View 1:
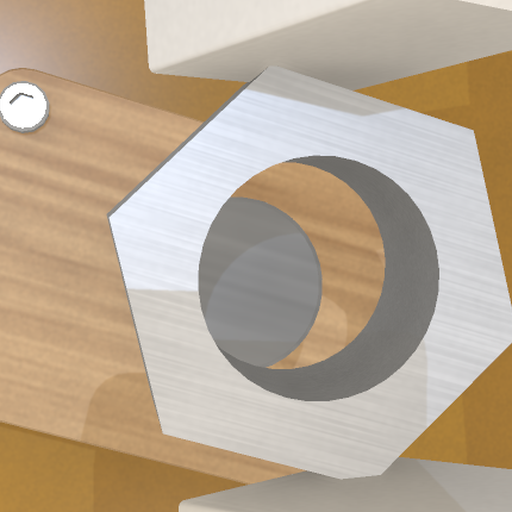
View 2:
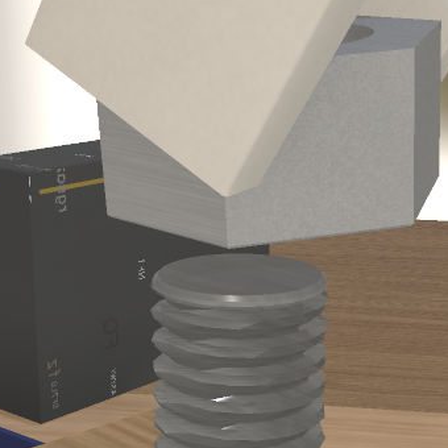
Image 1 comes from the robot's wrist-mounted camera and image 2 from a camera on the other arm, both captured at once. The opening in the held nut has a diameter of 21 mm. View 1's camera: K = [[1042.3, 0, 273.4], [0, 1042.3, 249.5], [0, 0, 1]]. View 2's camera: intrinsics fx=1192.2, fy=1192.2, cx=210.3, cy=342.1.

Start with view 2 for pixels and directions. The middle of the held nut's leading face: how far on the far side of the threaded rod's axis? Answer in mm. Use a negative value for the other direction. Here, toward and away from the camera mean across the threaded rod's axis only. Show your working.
Leading end at (277, 197), threaded rod at (240, 273)
Gap along the axis ≈ 8.5 mm
Pushed straight on, it lands at (276, 273)
Its miss has a component of 0.4 px toward the camera
Scale that way ≈ 2.32 px/mm
Offset = 0.4 / 2.32 = 0.2 mm
Answer: -0.2

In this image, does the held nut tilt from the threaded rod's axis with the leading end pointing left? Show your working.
Leading end at (277, 197)
10 mm back along its center line: (273, 104)
If it were straight, that would be at (279, 103)
The difference has a component of 5.3 px left
At about 9.55 px/mm, that's 5.3 / 9.55 = 0.6 mm
Its back end leans asin(0.6 / 10) = 3° that way, so its leading end points right
Answer: no

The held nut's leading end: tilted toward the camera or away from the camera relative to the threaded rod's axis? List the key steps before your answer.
If it were straight, the held nut would be seen about 79° from end-on
It's seen about 75° from end-on
Its back end leans 79 - 75 = 4° toward the camera, so its leading end points away from the camera
Answer: away
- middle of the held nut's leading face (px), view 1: (284, 266)
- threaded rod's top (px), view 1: (237, 284)
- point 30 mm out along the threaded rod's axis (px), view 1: (293, 282)
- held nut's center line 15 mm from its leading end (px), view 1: (316, 277)
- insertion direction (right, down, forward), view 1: [-0.18, 0.04, 0.98]
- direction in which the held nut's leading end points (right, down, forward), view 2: [0.06, 0.93, 0.37]
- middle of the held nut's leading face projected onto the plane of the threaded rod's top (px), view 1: (269, 268)

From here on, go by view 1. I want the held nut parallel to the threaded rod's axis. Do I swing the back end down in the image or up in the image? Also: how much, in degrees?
up, 5°

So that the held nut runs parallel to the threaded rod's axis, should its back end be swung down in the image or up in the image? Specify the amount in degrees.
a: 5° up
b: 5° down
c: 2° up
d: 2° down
a
